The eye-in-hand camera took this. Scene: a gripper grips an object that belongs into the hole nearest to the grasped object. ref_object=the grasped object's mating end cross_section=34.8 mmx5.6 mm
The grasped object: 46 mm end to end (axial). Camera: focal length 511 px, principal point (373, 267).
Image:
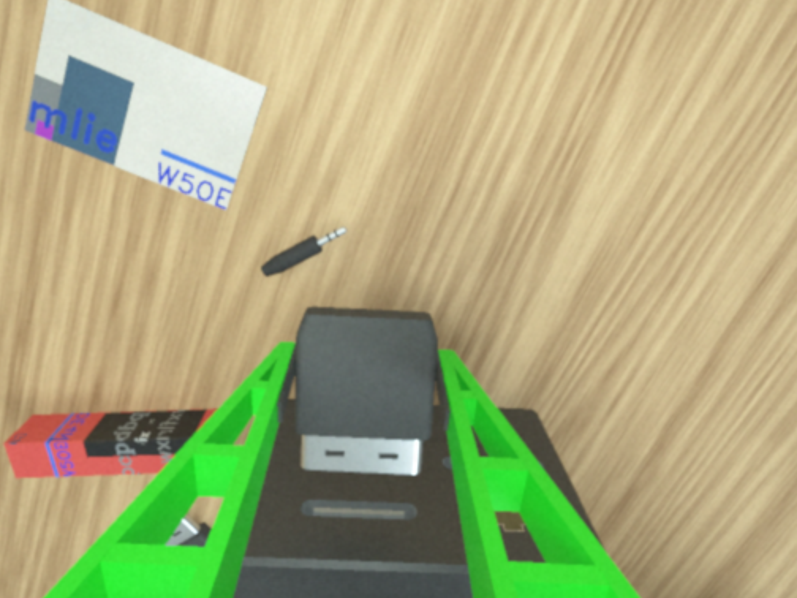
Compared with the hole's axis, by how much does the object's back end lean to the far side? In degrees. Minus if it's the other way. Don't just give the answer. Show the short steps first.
Leading end at (360, 467)
30 mm back along its center line: (365, 369)
If it were straight, that would be at (365, 378)
The difference has a component of 10.0 px to the far side
At about 1.94 px/mm, that's 10.0 / 1.94 = 5.2 mm
Its back end leans asin(5.2 / 30) = 10° that way, so its leading end points to the near side
=> 10

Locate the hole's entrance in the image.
(359, 509)

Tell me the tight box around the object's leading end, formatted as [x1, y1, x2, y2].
[300, 459, 420, 475]

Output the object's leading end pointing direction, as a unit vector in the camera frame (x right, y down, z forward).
[-0.05, 0.98, 0.18]

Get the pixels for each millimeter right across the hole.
3.3

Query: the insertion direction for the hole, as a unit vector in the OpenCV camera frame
[-0.05, 0.94, 0.34]

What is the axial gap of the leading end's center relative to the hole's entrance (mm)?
17.9

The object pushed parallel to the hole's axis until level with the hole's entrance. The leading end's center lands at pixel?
(358, 514)

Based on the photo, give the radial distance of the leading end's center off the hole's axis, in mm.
2.0
